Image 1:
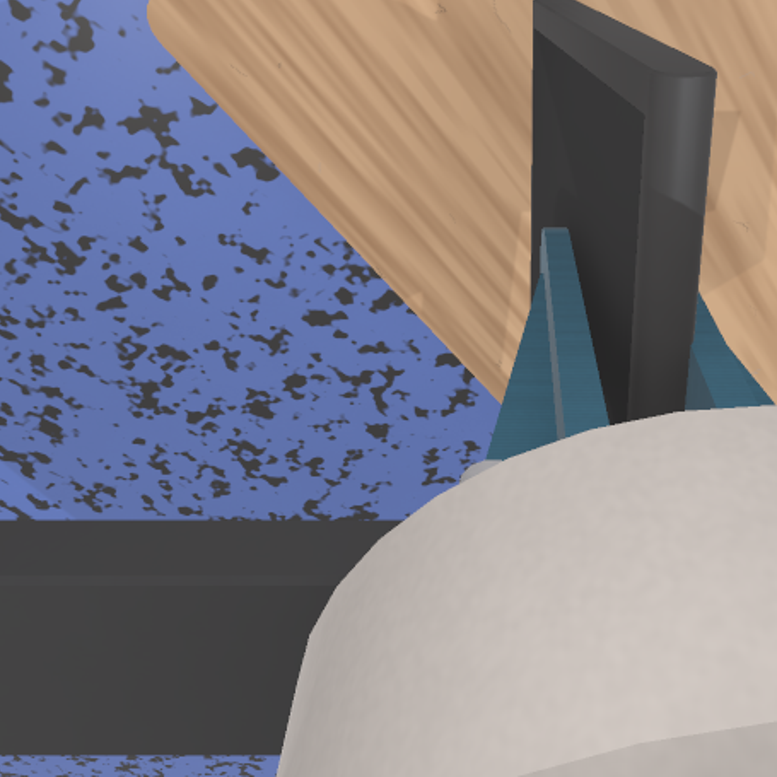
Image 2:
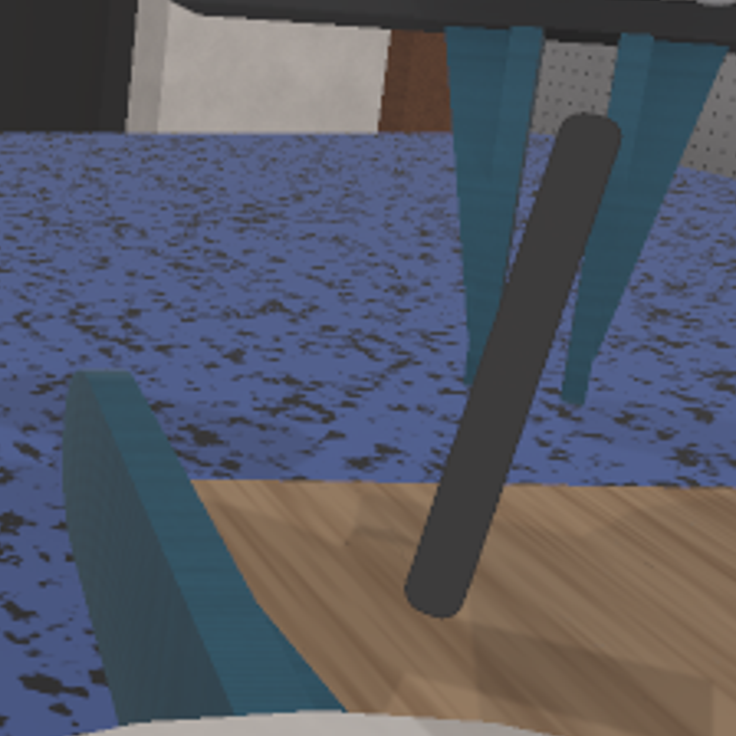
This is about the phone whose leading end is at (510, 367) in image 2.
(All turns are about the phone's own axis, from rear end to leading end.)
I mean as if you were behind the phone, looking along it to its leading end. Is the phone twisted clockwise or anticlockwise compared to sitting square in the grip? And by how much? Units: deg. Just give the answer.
anticlockwise, 8 deg
